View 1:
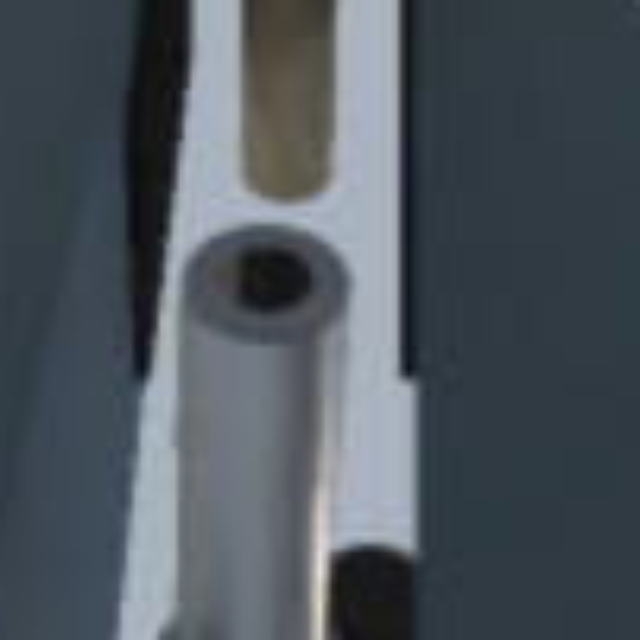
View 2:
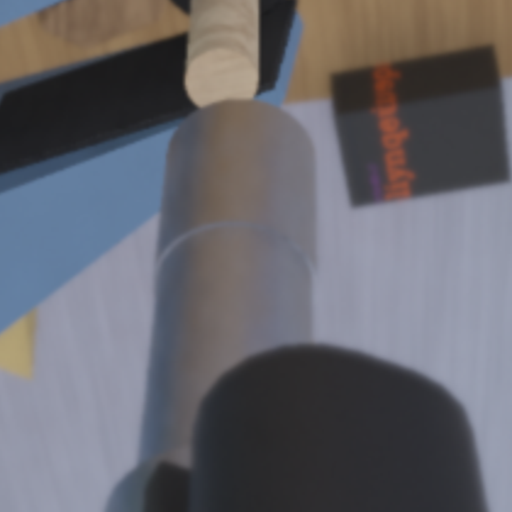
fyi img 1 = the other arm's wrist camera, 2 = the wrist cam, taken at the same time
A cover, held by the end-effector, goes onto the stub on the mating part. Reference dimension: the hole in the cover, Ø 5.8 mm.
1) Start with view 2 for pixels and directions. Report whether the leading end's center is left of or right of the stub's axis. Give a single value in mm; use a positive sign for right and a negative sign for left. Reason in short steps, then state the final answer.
Leading end at (241, 160), stub at (221, 81)
Gap along the axis ≈ 9.7 mm
Pushed straight on, it lands at (242, 89)
Its miss has a component of 21.4 px right
Scale that way ≈ 13.39 px/mm
Offset = 21.4 / 13.39 = 1.6 mm
So: 1.6
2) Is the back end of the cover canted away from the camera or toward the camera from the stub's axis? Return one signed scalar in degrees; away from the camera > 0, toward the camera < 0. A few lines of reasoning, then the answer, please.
If it were straight, the cover would be seen about 32° from end-on
It's seen about 35° from end-on
Its back end leans 35 - 32 = 3° away from the camera, so its leading end points toward the camera
So: 3
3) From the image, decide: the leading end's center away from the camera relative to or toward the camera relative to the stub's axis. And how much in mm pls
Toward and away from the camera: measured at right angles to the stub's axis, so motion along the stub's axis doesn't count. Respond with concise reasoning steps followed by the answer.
View 2: leading end at (241, 160), stub at (221, 81)
View 1: leading end at (266, 278), stub at (287, 171)
Let g be the gap along the axis, d the offset away from view 2's camera, and s the offset to the right in view 2
s ≈ 1.6 mm
In view 2 it looks 5.3 mm out along the axis: 0.49 g + 0.87 d - 0.01 s = 5.3
In view 1 it looks 6.4 mm out along the axis: 0.74 g + 0.27 d - 0.61 s = 6.4
Solving: g = 9.7 mm, d = 0.6 mm
So: Away, 0.6 mm
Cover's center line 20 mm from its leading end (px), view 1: (255, 513)
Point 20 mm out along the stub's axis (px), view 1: (284, 413)
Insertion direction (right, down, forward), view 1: [0.03, -0.83, -0.55]
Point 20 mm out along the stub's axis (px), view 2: (214, 238)
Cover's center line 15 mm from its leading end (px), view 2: (234, 298)
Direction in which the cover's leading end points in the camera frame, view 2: [0.05, -0.71, 0.71]
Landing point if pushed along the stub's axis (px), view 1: (267, 157)
